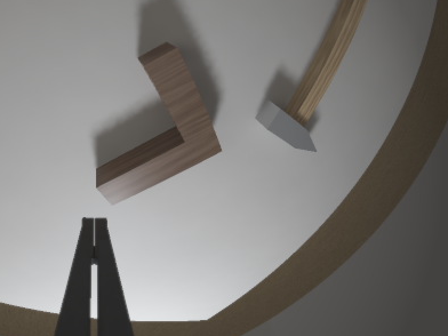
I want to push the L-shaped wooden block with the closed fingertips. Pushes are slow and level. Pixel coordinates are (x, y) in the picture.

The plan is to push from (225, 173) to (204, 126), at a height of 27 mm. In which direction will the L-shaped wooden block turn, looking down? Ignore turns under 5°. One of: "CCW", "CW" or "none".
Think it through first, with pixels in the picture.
In the picture, it goes mostly up.
The center of mass is at (164, 135). Projected to the push's height, it's at (167, 142).
The push's line passes right of the center of mass.
Pushing up, right of the center of mass, turns it counterclockwise.
Answer: CCW
